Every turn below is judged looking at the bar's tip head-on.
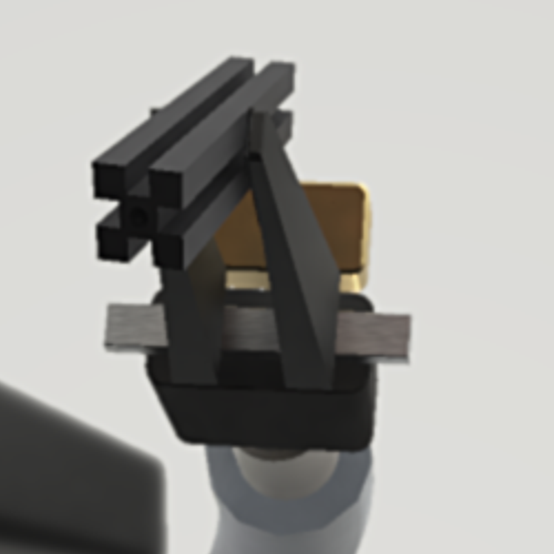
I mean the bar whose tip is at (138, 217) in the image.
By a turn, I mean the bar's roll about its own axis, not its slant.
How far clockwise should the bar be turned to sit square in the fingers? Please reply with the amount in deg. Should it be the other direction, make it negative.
-4
